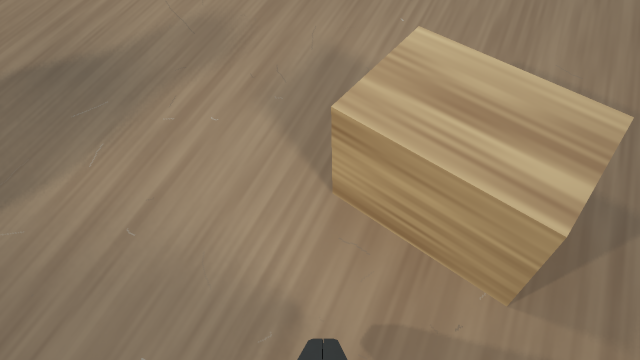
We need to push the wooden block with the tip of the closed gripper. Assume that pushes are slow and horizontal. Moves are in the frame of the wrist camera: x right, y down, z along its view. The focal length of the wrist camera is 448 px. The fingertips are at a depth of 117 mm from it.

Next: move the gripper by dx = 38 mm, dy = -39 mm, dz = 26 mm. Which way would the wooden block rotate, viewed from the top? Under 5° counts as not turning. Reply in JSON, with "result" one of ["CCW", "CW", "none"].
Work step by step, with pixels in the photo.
The push goes from [323, 345] to [440, 193].
In the photo, it goes mostly up.
The center of mass is at [461, 160]. Projected to the push's height, it's at [455, 176].
The push's line passes through the center of mass.
Pushing up, through the center of mass, slides it with almost no turn.
Answer: {"result": "none"}
